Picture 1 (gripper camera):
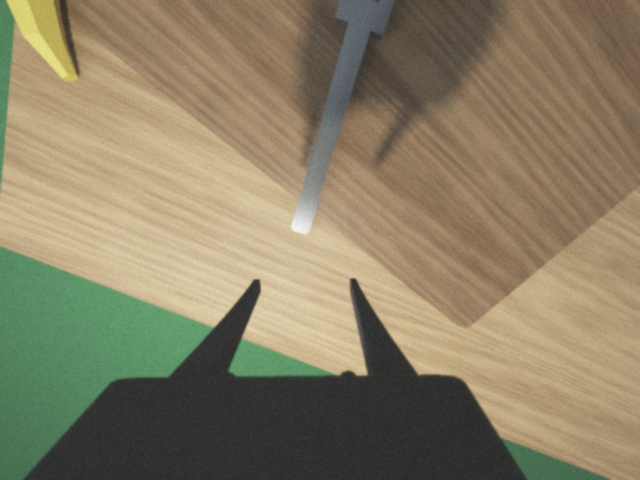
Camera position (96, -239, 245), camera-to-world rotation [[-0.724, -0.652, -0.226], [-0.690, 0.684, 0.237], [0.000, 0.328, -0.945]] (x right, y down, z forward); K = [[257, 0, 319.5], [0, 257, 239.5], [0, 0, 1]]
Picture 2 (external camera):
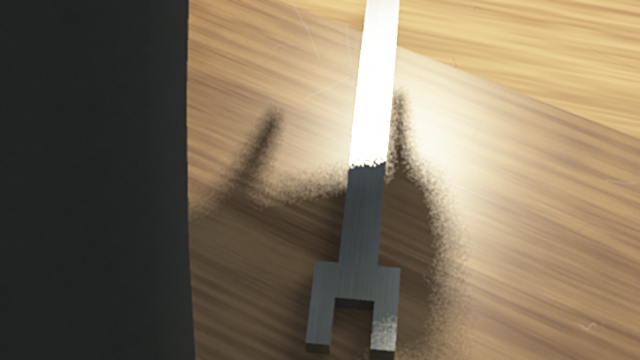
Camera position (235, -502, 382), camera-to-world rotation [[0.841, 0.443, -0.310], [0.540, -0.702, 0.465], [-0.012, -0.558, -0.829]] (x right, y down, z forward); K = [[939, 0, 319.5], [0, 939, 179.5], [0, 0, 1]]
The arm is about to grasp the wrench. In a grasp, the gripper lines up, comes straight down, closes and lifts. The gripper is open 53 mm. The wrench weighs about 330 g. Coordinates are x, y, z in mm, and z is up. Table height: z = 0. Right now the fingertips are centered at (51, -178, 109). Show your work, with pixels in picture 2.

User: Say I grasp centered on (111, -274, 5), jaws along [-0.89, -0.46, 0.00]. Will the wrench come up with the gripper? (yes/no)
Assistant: Open fingertips: (312, 166) and (421, 174)
Their height above the table: 5 mm
Way in: clear.
The fingers overlap it by 5 mm from their tips.
Width at the pads: 17 mm
Once gripped, the pads press on it head-on.
Weight: about 330 g
Center of mass: (367, 170), 0 mm horizontally from the middle of where it's gripped
The pads can hold that.
Answer: yes
